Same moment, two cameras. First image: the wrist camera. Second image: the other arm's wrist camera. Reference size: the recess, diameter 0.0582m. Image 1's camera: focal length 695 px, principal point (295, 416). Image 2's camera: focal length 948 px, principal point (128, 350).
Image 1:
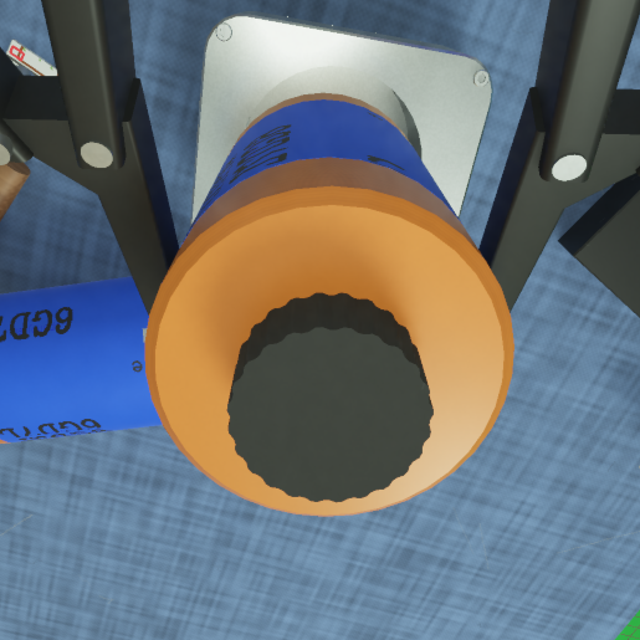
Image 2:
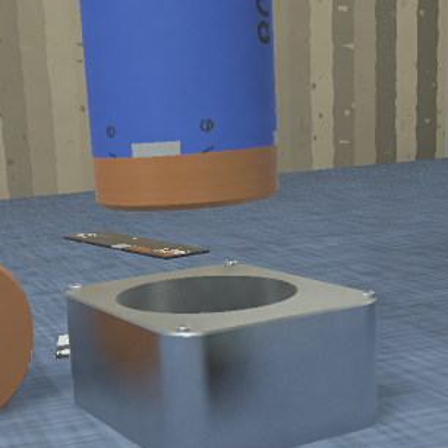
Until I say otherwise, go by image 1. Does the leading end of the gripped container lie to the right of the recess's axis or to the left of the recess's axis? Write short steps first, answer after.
Leading end at (321, 202), recess at (329, 168)
Gap along the axis ≈ 29.8 mm
Pushed straight in, it lands at (319, 178)
Its miss has a component of 10.3 px left
Scale that way ≈ 3.15 px/mm
Offset = 10.3 / 3.15 = 3.3 mm
Answer: left

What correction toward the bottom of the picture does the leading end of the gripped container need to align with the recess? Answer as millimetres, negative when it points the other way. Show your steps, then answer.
Leading end at (321, 202), recess at (329, 168)
Gap along the axis ≈ 29.8 mm
Pushed straight in, it lands at (319, 178)
Its miss has a component of 10.1 px toward the bottom of the picture
Scale that way ≈ 3.27 px/mm
Offset = 10.1 / 3.27 = 3.1 mm
Answer: -3.1
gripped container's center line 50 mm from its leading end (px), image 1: (323, 261)
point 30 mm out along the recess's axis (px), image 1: (333, 191)
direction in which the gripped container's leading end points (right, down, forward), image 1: [0.02, -0.52, 0.85]
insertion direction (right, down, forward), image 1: [0.01, -0.52, 0.85]
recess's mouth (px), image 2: (205, 292)
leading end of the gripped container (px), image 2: (187, 200)
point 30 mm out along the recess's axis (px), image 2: (201, 199)
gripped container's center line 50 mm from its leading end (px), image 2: (177, 33)
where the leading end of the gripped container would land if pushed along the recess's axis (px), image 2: (191, 293)

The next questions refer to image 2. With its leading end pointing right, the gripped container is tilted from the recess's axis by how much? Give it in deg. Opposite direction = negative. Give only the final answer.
1
